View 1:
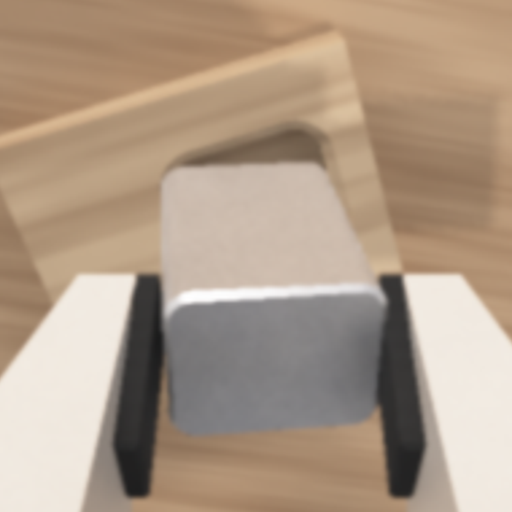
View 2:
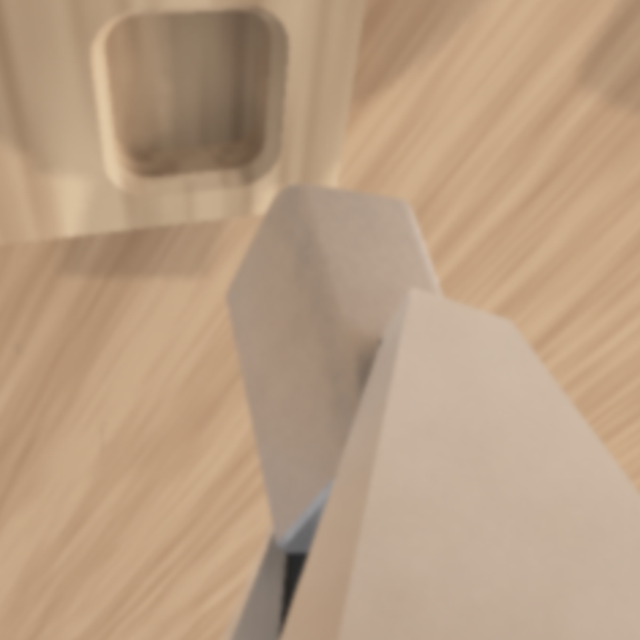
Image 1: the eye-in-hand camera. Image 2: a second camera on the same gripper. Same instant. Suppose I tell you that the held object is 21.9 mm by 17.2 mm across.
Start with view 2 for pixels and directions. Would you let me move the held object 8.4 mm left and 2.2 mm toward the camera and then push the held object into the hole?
No. Tilt the held object's back end 4° right, pivoting on its leading end. Twist it 17° counterclockwise, as seen from its back end. Then make that move, and push it straight in.
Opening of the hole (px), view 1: (257, 205)
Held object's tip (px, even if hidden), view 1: (245, 223)
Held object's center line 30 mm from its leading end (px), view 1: (272, 345)
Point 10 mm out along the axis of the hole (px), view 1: (260, 228)
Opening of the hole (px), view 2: (194, 109)
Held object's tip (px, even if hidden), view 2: (315, 252)
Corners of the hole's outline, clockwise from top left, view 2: (103, 25), (277, 17), (266, 175), (122, 190)
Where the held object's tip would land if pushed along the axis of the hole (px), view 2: (258, 102)
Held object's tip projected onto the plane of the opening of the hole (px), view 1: (240, 158)
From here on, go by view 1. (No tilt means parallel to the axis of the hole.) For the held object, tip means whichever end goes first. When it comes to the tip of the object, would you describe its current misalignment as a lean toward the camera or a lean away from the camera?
Toward
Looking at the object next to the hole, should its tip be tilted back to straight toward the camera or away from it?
Its tip should be tilted back away from the camera.
